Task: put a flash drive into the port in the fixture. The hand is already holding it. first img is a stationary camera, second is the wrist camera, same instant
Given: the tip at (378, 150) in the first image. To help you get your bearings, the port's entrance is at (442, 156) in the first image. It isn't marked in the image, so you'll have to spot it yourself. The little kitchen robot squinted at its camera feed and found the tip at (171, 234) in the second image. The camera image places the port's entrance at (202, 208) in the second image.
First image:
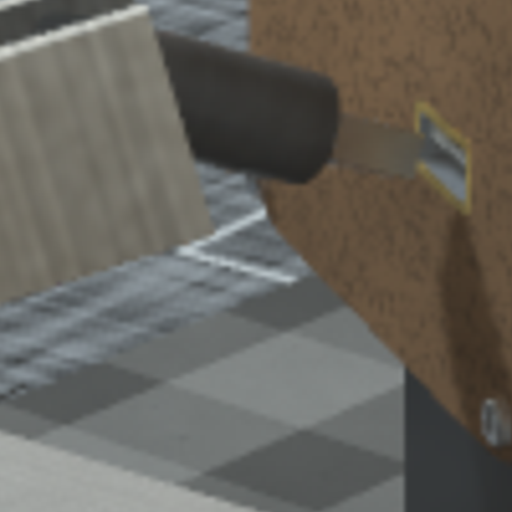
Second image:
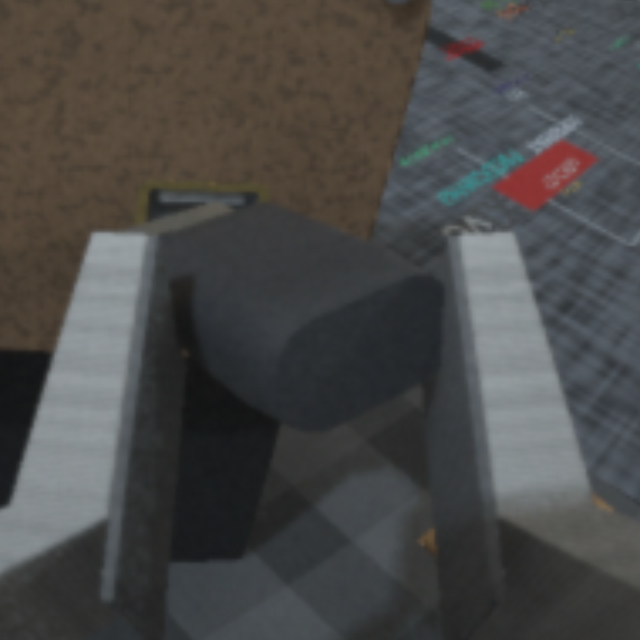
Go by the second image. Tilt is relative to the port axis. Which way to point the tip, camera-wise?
Toward the camera.
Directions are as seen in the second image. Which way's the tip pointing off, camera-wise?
Away from the camera.
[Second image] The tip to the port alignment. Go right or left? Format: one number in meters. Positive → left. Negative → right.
-0.0039
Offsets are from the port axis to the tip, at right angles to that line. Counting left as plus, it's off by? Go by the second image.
3.9 mm
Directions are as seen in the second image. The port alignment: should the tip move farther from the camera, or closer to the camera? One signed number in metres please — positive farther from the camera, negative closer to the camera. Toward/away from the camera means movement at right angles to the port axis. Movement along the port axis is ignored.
0.0009
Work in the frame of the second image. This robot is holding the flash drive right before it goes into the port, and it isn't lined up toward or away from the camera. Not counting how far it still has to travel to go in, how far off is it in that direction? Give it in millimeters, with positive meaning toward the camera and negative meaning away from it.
+0.9 mm
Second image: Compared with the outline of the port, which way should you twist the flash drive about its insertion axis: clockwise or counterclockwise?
Twist it clockwise.
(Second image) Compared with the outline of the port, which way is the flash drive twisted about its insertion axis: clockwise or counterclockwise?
It's twisted counterclockwise.
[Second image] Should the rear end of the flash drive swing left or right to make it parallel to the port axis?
Left
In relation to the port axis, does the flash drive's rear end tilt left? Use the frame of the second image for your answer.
No
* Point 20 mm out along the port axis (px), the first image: (234, 182)
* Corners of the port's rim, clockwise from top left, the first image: (419, 109), (467, 152), (466, 205), (419, 160)
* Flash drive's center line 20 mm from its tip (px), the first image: (214, 106)
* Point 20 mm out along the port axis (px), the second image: (229, 335)
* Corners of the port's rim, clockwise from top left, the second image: (149, 188), (260, 192), (253, 227), (145, 223)
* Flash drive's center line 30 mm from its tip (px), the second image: (323, 327)
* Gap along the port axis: 0.0048 m
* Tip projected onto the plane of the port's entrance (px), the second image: (167, 208)
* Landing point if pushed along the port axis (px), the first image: (427, 144)
